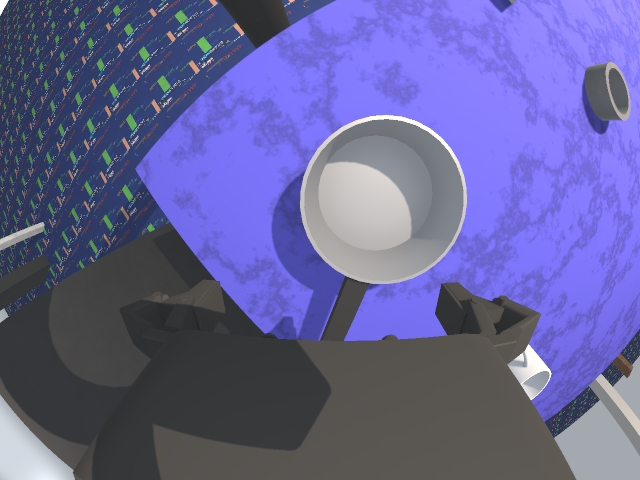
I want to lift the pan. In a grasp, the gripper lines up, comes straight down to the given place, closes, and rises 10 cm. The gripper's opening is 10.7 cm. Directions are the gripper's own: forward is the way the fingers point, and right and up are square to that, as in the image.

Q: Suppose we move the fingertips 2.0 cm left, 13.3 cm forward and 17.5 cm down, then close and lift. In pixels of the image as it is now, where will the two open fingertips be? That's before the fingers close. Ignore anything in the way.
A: (271, 359) and (355, 361)

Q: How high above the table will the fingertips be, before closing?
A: 3.9 cm

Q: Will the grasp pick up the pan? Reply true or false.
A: false

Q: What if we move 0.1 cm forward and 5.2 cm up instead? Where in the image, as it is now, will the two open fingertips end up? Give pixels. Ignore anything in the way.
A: (209, 192) and (453, 193)

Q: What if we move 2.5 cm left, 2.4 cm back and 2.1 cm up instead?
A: (145, 276) and (410, 285)

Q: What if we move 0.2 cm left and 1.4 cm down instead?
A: (223, 318) and (428, 321)

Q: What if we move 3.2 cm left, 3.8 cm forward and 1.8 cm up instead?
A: (197, 237) and (368, 239)

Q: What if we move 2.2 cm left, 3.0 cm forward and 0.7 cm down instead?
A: (210, 280) and (383, 284)

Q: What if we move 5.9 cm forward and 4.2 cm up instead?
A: (249, 194) and (412, 195)

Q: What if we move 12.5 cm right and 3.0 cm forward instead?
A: (445, 272) and (556, 266)

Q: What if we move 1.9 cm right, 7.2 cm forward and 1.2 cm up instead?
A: (282, 232) and (427, 234)
